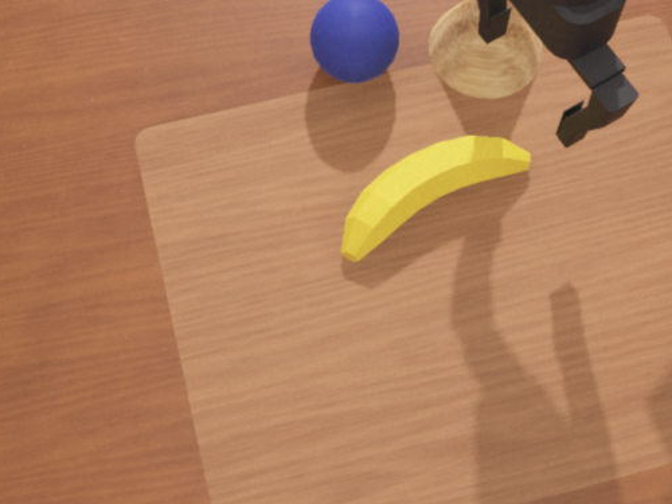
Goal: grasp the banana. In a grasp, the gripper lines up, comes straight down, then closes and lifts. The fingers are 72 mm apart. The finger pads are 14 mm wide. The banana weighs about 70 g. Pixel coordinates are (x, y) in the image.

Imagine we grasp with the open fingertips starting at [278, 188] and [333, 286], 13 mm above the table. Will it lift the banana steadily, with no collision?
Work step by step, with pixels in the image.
Way in: clear.
Between the pads: nothing. They close 14 mm to the side of it.
Answer: No.
